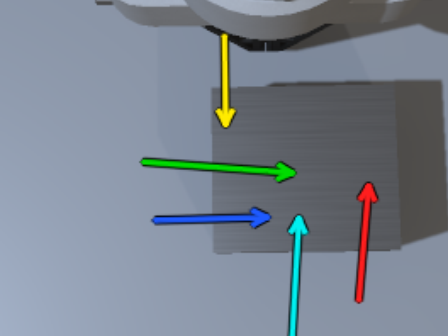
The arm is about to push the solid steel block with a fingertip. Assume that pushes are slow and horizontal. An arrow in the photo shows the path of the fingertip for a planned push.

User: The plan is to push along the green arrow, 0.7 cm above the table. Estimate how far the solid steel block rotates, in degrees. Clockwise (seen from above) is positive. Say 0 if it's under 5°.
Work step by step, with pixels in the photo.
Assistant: The push goes from (143, 161) to (292, 172).
In the photo, it goes mostly right.
The center of mass is at (302, 172). Projected to the push's height, it's at (300, 176).
The push's line passes through the center of mass.
Pushing right, through the center of mass, slides it with almost no turn.
Answer: 0
